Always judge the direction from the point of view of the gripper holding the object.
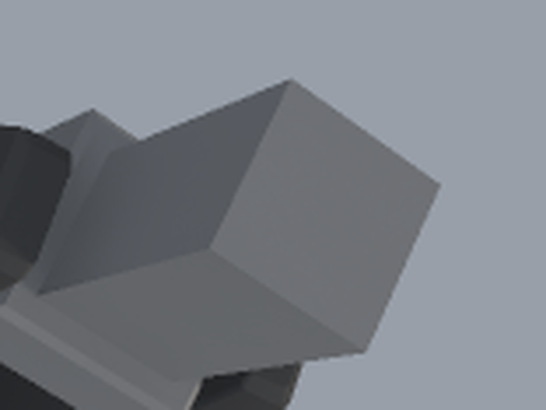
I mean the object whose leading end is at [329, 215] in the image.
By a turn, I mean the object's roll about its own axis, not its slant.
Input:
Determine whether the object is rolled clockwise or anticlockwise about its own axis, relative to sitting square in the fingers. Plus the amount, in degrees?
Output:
6 degrees anticlockwise
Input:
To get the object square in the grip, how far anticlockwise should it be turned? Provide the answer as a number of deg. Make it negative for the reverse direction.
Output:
-6
